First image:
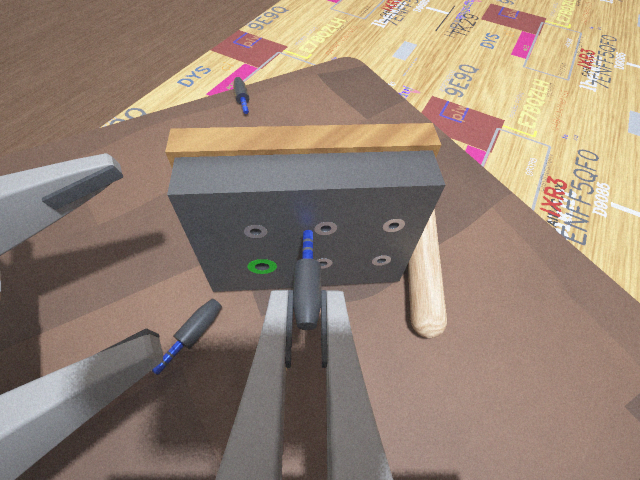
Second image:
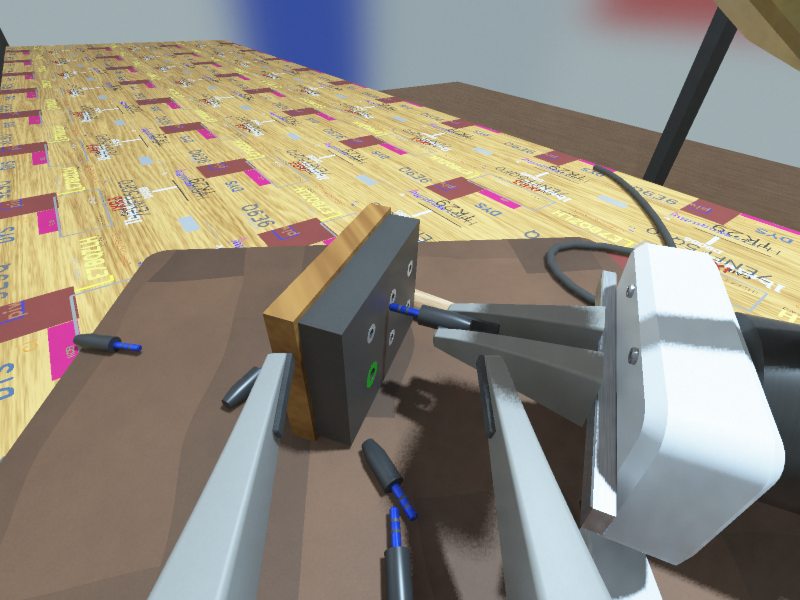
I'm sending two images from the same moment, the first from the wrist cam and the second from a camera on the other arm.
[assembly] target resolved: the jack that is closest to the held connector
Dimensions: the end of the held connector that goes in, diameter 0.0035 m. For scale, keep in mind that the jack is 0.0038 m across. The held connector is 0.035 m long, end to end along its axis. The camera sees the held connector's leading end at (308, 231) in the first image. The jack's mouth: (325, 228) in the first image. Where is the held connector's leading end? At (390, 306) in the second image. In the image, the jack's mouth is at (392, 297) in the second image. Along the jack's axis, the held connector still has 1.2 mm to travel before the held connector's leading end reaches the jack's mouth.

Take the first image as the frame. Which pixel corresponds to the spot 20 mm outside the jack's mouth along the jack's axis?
(331, 279)

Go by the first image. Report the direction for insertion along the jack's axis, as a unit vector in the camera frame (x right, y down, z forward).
[-0.08, -0.83, 0.56]

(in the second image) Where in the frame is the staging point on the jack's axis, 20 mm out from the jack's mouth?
(436, 308)

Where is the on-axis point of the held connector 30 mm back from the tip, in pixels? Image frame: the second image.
(458, 324)

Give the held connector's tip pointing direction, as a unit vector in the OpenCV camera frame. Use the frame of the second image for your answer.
[-0.92, -0.23, 0.33]

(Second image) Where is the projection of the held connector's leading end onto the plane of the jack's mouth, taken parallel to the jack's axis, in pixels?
(387, 305)

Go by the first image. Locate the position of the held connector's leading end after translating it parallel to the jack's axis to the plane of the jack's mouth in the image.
(307, 229)

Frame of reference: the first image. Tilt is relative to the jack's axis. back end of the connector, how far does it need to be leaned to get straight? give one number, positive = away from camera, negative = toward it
+4°

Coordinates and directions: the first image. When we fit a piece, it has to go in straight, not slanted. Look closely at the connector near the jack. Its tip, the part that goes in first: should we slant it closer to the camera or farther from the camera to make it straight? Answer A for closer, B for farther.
A

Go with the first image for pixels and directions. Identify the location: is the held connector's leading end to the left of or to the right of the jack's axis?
Left
